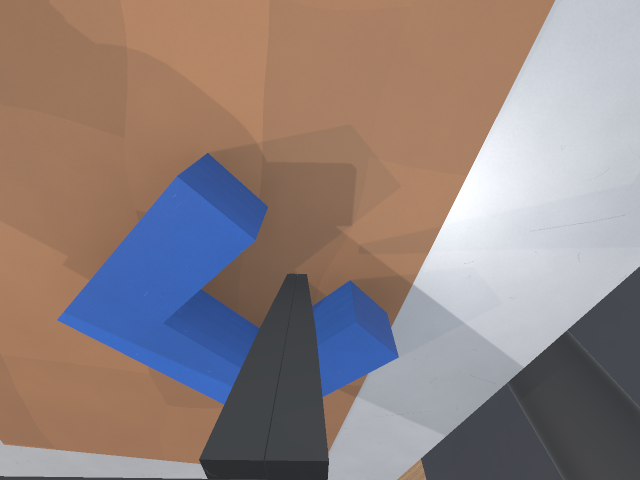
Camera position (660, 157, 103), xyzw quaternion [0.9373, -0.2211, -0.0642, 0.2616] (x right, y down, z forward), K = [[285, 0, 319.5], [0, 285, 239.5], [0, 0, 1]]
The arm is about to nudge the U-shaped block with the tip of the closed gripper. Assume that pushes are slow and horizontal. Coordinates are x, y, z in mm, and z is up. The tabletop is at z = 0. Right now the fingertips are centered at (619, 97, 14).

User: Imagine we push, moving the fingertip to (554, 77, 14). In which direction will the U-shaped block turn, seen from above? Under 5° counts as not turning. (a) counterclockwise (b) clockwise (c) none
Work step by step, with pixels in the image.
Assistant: The push goes from (297, 277) to (199, 355).
In the image, it goes mostly left.
The center of mass is at (234, 322).
The push's line passes through the center of mass.
Pushing left, through the center of mass, slides it with almost no turn.
Answer: c
